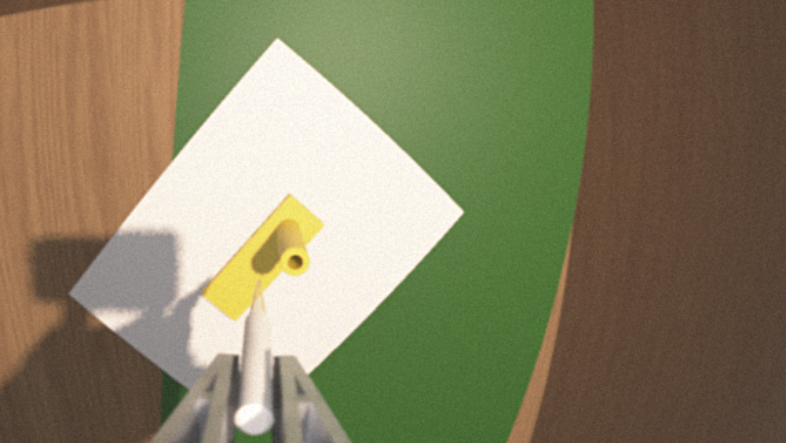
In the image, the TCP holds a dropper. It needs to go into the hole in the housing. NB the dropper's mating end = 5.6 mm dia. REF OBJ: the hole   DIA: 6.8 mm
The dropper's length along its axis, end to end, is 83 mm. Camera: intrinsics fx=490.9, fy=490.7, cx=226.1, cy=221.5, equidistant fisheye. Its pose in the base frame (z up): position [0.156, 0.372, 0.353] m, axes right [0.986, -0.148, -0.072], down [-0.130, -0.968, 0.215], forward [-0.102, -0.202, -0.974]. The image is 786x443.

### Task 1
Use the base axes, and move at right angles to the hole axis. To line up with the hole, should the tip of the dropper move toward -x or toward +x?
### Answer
+x
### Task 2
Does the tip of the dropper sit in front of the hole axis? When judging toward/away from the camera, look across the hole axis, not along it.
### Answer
yes
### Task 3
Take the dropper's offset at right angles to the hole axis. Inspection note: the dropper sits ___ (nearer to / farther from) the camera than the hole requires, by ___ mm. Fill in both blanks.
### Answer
Nearer to, 6 mm
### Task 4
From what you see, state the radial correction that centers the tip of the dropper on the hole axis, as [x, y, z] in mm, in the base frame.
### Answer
[14.2, -6.3, 0.0]
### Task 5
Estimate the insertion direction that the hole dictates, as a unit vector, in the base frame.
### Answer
[0.00, 0.00, -1.00]
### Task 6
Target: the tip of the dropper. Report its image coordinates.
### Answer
[258, 279]
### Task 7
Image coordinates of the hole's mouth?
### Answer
[295, 262]
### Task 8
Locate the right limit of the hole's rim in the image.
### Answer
[303, 261]
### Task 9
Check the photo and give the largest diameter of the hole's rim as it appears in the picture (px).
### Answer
16 px
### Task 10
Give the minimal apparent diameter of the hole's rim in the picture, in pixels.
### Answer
16 px
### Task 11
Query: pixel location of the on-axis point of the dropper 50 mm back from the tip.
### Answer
[256, 345]
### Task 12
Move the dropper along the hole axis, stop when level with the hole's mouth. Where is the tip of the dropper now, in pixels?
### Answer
[259, 252]
